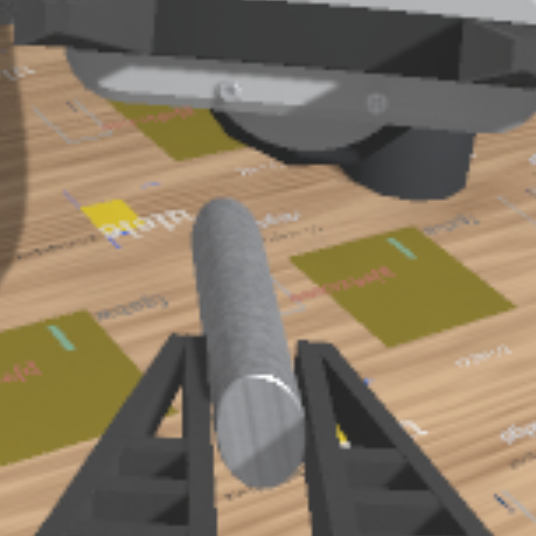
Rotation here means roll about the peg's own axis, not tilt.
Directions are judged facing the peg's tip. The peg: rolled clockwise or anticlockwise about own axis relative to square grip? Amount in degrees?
clockwise, 14°

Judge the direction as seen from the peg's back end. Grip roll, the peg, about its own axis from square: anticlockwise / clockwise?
anticlockwise
